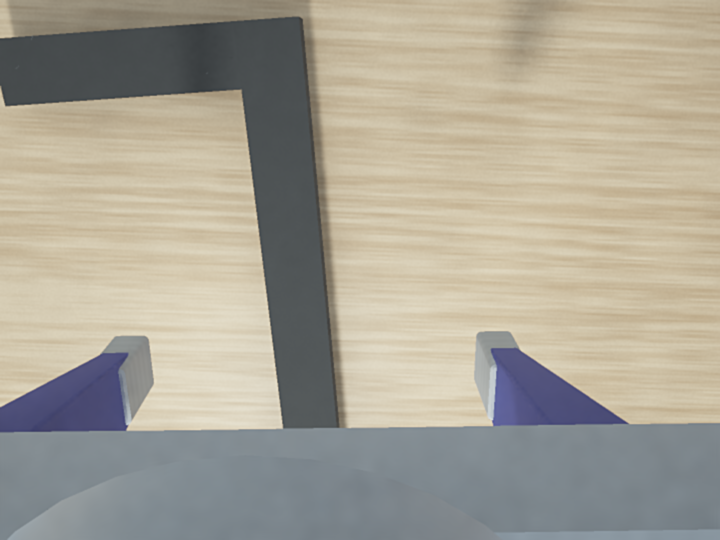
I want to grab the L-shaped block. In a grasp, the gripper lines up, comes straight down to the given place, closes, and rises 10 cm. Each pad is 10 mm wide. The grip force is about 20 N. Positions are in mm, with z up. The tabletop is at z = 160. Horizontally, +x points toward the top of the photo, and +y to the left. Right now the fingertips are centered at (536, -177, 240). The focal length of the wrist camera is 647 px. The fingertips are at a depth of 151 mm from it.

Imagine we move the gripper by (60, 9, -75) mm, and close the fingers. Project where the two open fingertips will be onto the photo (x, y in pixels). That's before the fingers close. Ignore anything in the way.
(175, 78) and (415, 75)

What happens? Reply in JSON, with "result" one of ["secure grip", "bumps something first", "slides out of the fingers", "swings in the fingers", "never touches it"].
{"result": "bumps something first"}

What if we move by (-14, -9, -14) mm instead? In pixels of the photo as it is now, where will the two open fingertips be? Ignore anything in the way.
(207, 383) and (495, 379)
